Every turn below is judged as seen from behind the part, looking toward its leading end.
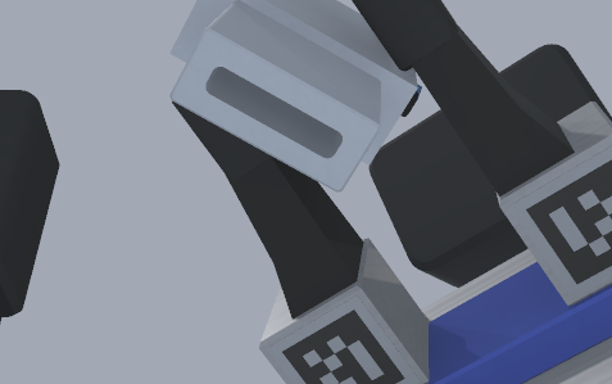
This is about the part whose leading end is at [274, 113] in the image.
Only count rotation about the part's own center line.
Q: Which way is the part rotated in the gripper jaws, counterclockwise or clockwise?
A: Clockwise
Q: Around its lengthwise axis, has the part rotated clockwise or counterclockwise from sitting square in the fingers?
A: Clockwise
